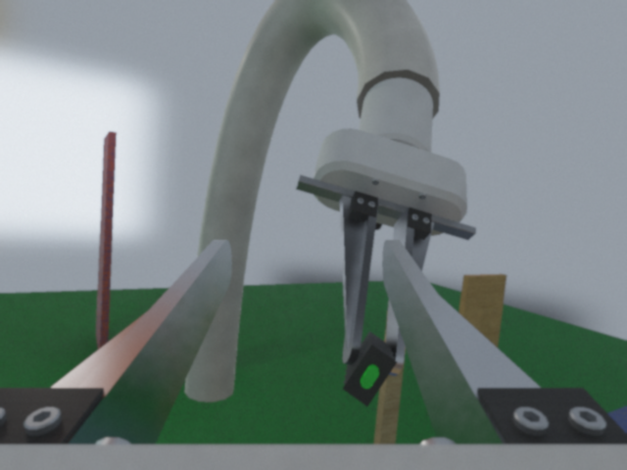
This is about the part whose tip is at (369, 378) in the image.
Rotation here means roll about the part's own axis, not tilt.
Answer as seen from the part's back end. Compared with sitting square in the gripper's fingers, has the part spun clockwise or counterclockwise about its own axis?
Counterclockwise
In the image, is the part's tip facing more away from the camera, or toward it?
Toward
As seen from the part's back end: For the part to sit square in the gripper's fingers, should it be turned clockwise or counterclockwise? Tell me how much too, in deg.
Clockwise, 19°
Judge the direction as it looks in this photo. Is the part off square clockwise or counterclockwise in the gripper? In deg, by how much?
Clockwise, 19°
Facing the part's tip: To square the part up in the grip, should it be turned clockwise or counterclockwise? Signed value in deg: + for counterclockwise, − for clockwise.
19
